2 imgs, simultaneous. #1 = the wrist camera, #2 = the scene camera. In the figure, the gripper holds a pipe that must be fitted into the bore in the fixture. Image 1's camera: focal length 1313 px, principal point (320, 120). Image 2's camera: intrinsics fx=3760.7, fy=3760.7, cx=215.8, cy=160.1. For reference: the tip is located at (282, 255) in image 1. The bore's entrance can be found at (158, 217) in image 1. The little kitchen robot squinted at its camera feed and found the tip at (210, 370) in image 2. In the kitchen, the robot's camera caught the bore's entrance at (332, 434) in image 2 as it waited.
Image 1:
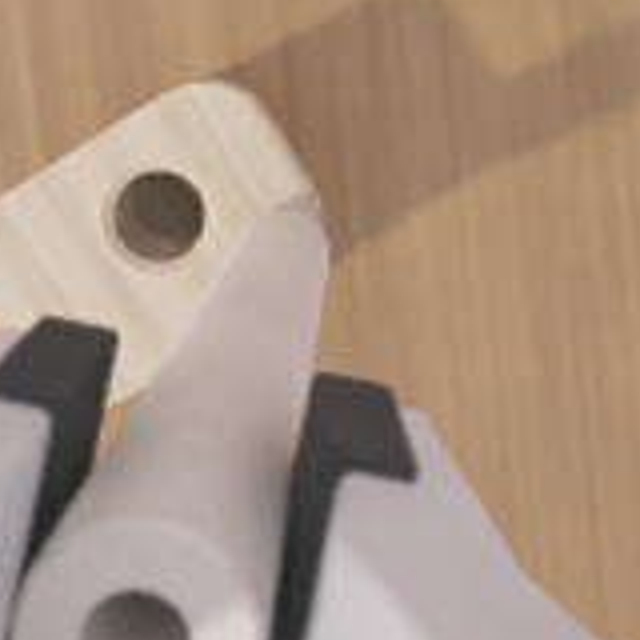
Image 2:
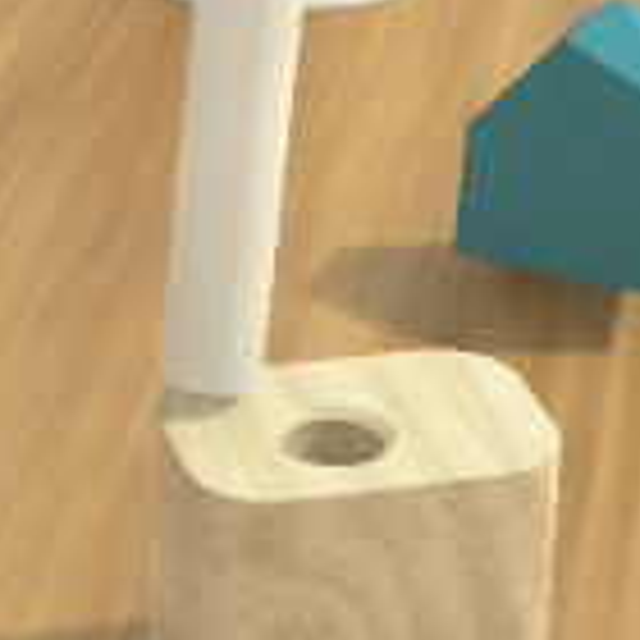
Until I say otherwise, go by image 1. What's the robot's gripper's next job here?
Swing the pipe's tail end 4° to the right, pivoting on its tip. Shift the pipe 17.6 mm to the left and 4.9 mm toward the top of the picture. Then guide it straight in.
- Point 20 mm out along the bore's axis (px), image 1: (144, 235)
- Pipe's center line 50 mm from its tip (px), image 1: (251, 337)
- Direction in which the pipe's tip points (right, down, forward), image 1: [0.03, -0.07, 1.00]
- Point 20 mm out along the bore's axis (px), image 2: (338, 291)
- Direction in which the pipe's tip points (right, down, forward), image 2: [-0.09, 0.91, 0.41]
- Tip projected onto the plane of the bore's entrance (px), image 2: (209, 395)
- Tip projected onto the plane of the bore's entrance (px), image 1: (282, 251)
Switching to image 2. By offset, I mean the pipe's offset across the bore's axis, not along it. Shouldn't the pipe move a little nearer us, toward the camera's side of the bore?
Yes
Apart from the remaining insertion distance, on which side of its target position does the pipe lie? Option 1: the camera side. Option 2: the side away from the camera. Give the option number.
2
